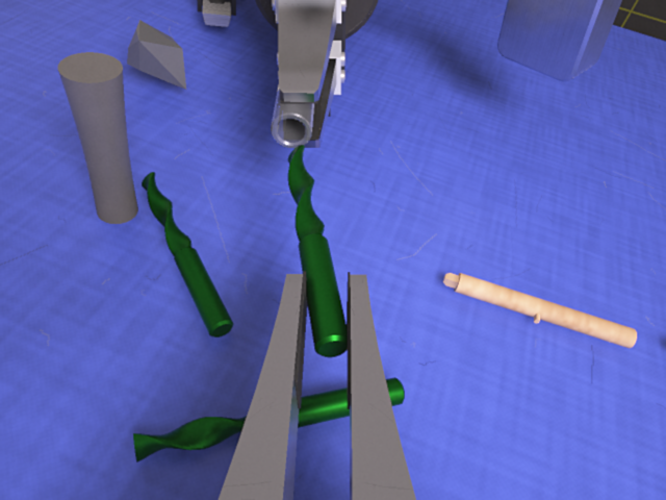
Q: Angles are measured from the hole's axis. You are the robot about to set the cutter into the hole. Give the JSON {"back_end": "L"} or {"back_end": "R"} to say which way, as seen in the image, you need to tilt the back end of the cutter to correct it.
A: {"back_end": "L"}
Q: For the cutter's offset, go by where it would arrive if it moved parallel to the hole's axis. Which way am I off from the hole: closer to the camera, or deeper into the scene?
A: Deeper into the scene.
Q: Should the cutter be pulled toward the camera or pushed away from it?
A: pulled
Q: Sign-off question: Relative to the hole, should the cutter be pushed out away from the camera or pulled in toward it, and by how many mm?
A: In toward the camera, 6.8 mm
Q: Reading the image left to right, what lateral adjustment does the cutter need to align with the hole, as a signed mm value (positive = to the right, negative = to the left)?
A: -2.4 mm
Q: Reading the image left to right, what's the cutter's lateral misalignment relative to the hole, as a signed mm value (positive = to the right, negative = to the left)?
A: +2.4 mm
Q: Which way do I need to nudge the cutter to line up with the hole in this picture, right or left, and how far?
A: Left, 2.4 mm
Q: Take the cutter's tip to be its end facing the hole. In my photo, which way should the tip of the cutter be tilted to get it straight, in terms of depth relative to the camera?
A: Toward the camera
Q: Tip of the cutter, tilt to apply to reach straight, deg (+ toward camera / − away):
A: 2.8°
